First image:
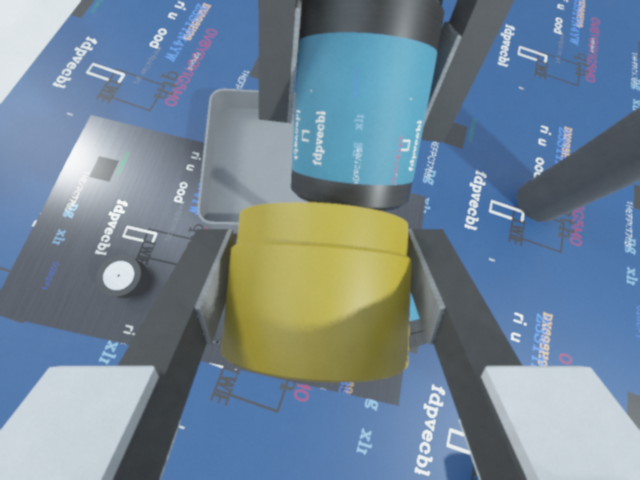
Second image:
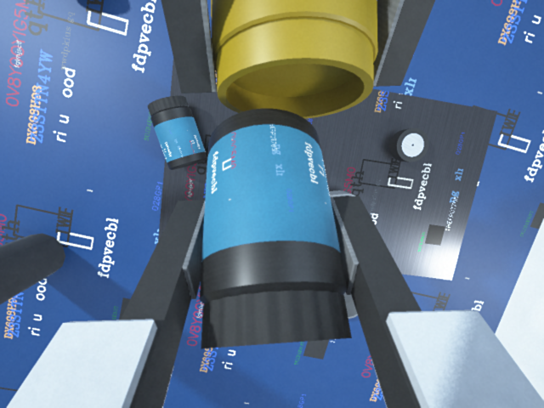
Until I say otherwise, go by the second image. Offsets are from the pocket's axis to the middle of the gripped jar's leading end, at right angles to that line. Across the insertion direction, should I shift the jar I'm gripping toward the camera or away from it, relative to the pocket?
I should shift it toward the camera.
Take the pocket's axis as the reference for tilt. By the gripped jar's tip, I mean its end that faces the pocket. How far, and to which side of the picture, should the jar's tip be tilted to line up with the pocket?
3.3° to the right
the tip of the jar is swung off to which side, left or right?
left
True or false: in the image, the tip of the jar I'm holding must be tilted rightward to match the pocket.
True
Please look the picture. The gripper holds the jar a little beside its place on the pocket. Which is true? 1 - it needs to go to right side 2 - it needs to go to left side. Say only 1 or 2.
1
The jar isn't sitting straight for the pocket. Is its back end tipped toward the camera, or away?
Toward
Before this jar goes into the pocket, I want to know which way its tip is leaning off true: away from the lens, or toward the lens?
Away from the lens
